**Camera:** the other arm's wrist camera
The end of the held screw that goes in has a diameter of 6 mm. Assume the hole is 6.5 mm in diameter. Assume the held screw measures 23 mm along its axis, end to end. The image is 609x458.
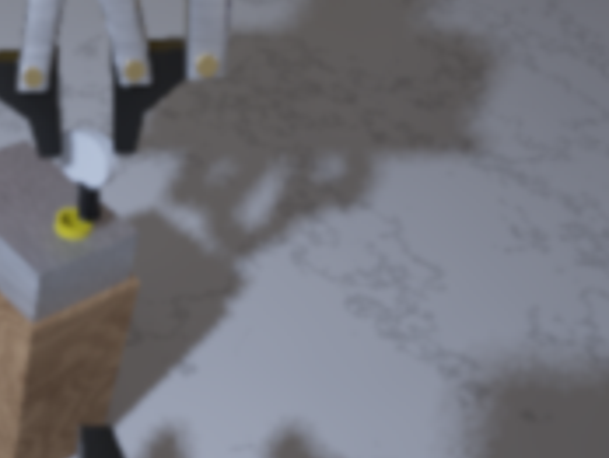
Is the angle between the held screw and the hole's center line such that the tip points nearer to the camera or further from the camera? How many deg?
nearer, 11 degrees
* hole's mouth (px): [75, 219]
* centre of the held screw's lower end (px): [89, 218]
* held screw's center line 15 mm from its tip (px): [87, 161]
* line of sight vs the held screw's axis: 64 degrees
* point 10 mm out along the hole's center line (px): [80, 186]
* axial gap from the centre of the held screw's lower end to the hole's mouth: 1.1 mm
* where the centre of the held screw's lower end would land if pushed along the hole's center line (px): [88, 221]
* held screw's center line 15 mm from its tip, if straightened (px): [98, 167]
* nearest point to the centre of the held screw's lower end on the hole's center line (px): [75, 215]
